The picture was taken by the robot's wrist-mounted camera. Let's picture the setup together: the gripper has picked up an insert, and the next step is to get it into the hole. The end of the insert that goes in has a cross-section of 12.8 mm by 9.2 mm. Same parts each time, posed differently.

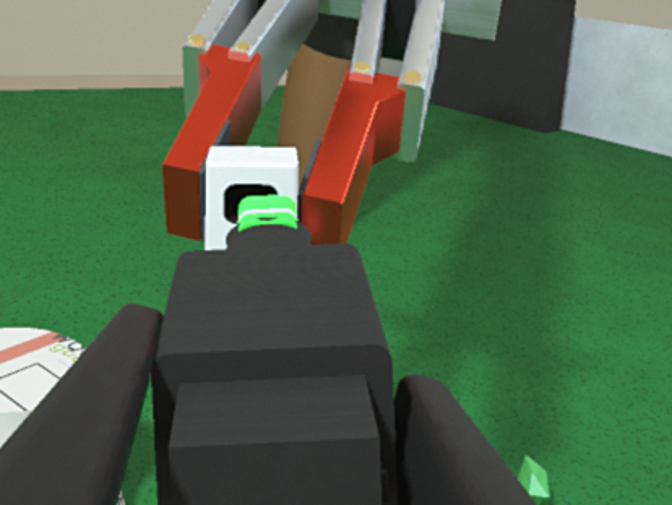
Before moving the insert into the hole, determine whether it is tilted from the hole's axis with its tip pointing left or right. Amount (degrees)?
left, 0.7°

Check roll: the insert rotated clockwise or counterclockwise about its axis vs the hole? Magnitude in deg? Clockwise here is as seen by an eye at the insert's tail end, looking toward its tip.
counterclockwise, 3.1°

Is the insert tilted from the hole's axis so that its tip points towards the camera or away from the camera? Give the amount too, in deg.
towards, 3.6°
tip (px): [267, 214]
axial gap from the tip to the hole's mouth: 8 mm

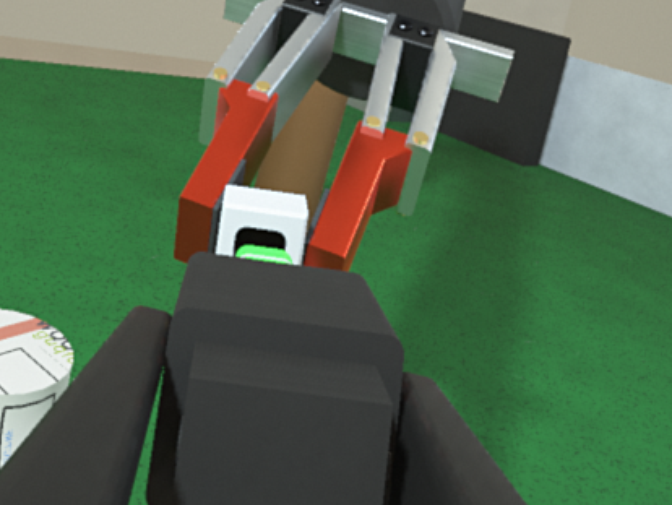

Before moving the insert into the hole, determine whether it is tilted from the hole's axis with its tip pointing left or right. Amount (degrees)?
left, 1.5°

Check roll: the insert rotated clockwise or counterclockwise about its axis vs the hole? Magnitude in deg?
counterclockwise, 0.1°

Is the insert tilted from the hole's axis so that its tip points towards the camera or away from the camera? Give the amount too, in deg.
away, 8.0°

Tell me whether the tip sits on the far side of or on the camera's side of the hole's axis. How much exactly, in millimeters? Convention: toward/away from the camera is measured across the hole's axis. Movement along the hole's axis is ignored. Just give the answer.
camera's side, 3 mm
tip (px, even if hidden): [262, 268]
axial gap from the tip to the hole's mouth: 21 mm

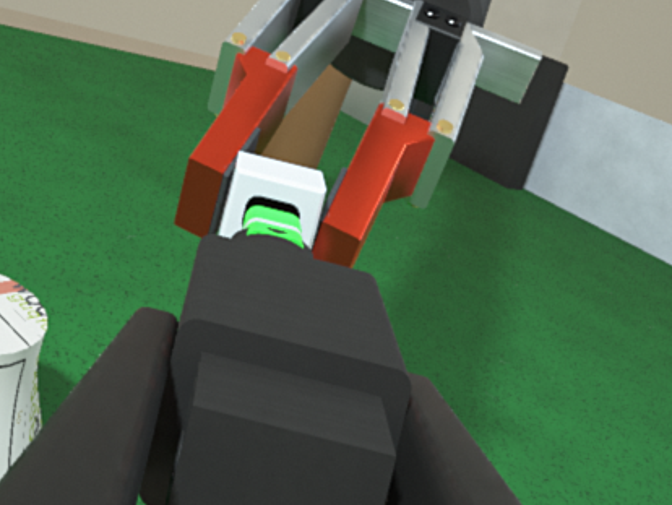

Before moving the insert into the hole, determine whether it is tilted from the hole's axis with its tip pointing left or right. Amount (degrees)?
0.0°

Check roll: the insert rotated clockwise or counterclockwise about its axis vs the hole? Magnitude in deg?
0.0°

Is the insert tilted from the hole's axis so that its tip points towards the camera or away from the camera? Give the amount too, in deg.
0.0°

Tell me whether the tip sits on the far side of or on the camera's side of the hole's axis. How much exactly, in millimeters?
0 mm
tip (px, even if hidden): [271, 229]
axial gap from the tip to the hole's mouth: 7 mm

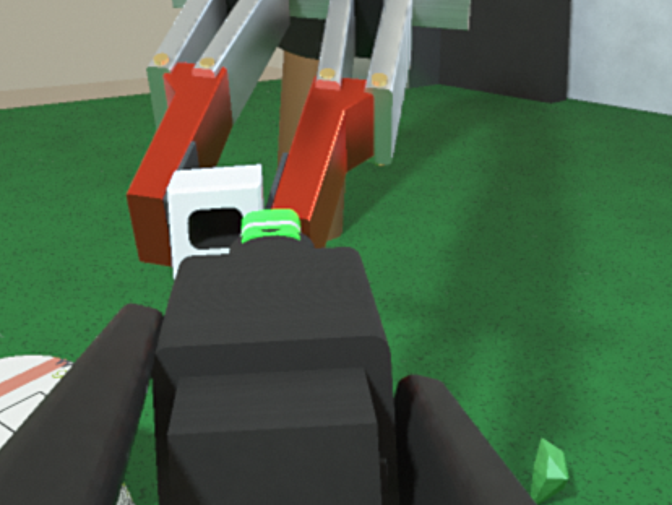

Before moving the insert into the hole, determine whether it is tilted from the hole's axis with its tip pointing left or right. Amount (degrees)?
0.0°

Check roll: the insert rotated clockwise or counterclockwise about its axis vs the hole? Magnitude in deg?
clockwise, 1.0°

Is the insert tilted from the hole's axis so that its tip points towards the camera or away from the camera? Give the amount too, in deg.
0.0°

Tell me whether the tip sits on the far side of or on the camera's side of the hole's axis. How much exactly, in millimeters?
camera's side, 2 mm
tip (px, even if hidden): [271, 229]
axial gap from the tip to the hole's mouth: 4 mm

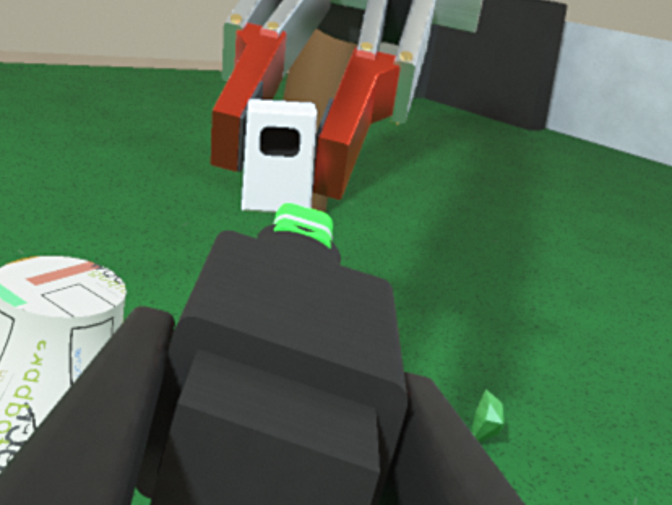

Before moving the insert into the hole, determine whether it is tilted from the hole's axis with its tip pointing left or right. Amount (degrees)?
right, 6.1°

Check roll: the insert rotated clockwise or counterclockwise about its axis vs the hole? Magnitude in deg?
clockwise, 11.9°

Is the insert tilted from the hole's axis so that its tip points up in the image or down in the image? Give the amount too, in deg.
up, 0.7°

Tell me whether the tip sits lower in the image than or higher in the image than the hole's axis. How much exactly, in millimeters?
lower, 3 mm
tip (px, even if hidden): [302, 226]

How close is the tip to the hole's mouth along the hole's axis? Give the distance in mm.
Can't tell exactly when looking along the axis: probably 51 to 77 mm. A side view would help.

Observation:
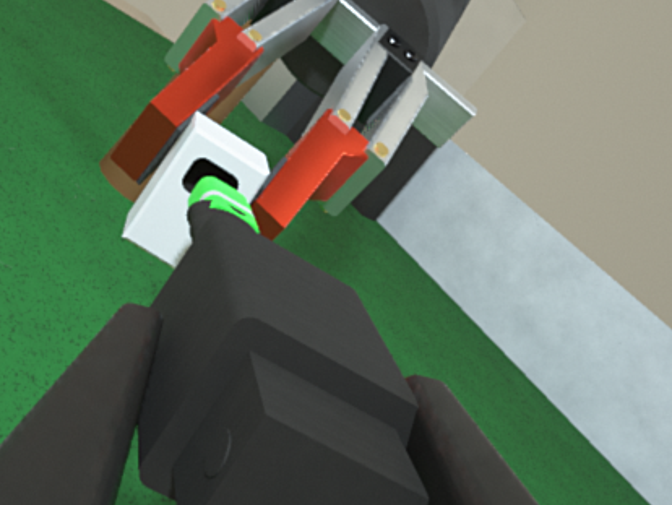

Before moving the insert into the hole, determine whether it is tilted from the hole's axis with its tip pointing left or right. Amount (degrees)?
left, 5.8°

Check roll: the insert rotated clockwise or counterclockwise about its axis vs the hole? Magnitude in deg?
clockwise, 0.1°

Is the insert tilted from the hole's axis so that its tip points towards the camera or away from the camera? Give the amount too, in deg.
towards, 3.5°

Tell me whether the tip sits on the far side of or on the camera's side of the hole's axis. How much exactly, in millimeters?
camera's side, 1 mm
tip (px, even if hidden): [217, 202]
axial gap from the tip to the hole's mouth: 15 mm

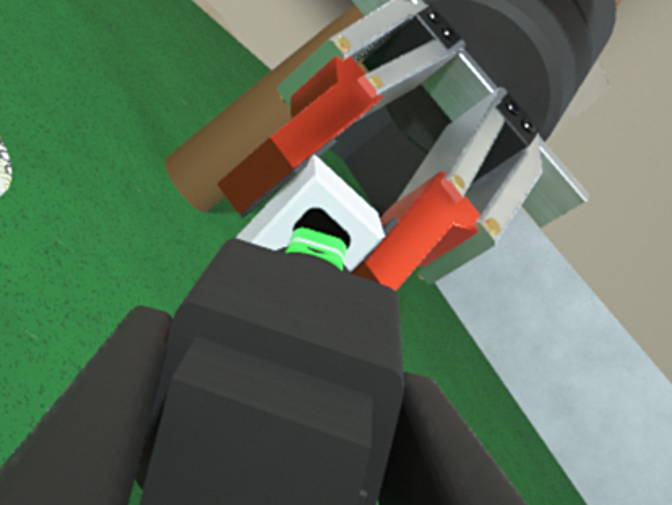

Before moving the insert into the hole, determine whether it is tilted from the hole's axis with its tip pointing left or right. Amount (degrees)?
right, 6.3°

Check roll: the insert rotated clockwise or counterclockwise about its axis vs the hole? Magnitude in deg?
counterclockwise, 28.7°

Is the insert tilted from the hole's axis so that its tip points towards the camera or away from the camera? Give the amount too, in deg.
away, 7.0°

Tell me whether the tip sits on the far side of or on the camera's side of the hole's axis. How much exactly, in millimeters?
far side, 1 mm
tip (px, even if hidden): [316, 252]
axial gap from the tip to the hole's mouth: 6 mm

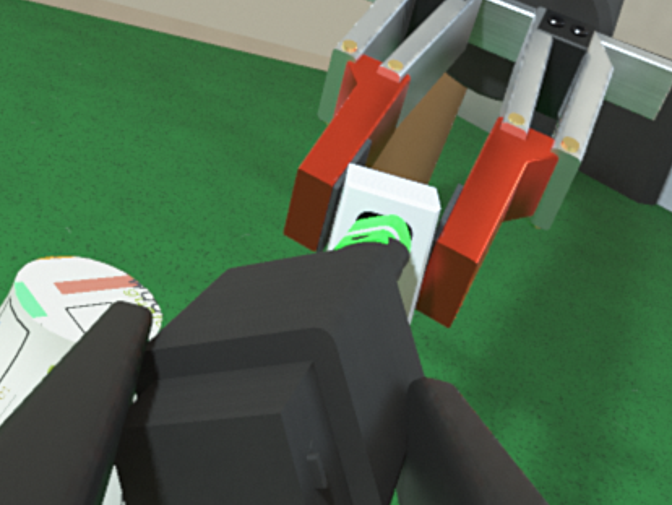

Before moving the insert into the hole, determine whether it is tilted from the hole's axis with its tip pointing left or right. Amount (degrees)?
right, 13.0°

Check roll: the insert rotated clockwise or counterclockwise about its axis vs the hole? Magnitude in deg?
counterclockwise, 31.3°

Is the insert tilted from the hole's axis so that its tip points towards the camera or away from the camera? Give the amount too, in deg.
0.0°

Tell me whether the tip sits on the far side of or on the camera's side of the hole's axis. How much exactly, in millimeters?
camera's side, 2 mm
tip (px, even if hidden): [381, 237]
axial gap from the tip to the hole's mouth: 5 mm
